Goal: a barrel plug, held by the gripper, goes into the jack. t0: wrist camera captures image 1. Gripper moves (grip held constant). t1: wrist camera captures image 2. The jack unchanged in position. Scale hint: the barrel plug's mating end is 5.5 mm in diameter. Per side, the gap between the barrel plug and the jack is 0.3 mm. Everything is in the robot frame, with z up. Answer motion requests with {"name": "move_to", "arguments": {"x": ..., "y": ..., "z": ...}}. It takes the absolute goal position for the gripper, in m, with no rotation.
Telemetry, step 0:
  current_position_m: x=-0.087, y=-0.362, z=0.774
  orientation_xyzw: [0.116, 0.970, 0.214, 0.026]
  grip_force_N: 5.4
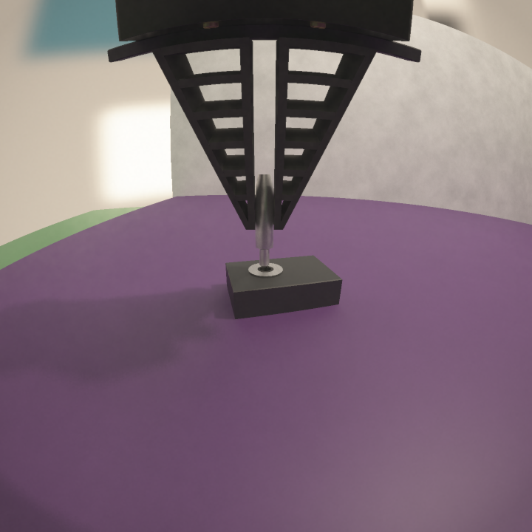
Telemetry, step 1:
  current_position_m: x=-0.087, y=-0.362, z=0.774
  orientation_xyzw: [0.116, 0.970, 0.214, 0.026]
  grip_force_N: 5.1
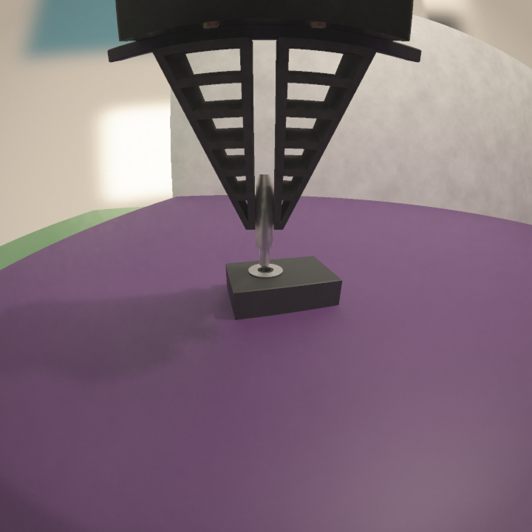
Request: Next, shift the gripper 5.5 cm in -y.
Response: {"name": "move_to", "arguments": {"x": -0.087, "y": -0.417, "z": 0.774}}

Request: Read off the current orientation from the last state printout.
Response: [0.116, 0.970, 0.214, 0.026]
